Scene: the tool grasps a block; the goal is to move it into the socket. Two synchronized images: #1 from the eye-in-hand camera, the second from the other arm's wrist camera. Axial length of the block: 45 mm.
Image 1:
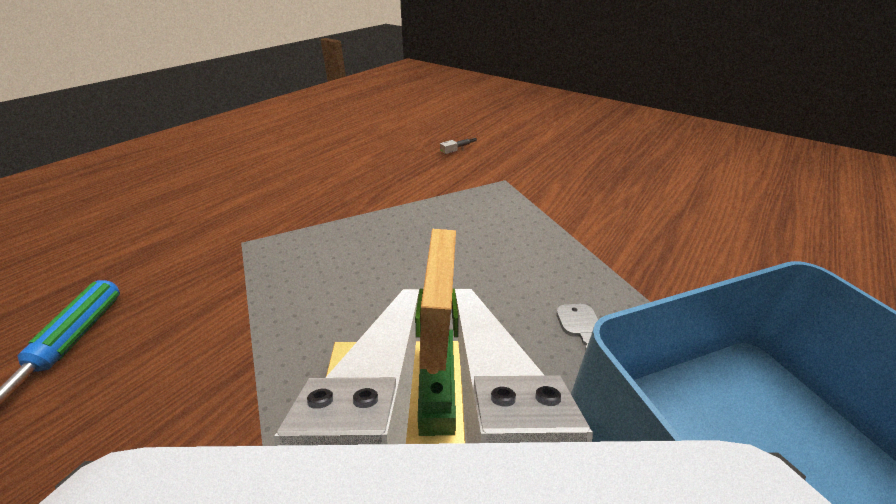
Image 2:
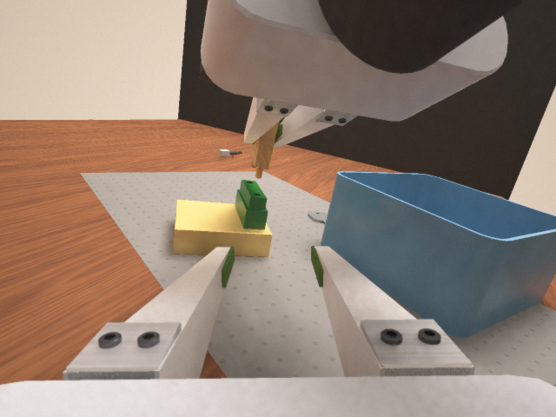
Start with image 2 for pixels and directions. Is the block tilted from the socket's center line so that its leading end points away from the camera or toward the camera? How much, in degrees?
0°
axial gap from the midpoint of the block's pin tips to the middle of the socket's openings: 13.4 mm
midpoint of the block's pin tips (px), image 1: (435, 338)
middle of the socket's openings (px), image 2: (253, 188)
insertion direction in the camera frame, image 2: [-0.17, 0.93, 0.32]
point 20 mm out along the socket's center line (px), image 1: (436, 328)
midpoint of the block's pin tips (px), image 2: (255, 172)
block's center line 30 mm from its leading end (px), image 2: (263, 135)
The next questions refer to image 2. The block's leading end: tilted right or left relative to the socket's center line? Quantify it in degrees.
left, 3°
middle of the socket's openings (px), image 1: (436, 356)
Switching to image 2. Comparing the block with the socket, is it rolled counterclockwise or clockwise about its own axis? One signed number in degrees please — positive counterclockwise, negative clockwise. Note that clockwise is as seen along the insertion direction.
-4
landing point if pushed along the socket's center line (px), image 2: (253, 188)
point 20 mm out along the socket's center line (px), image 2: (257, 164)
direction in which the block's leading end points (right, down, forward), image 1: [-0.05, 0.79, 0.62]
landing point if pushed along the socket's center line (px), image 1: (436, 356)
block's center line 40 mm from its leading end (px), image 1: (439, 273)
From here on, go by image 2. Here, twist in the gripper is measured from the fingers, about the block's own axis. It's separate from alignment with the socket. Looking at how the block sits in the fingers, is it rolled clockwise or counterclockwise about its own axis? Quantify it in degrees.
clockwise, 4°
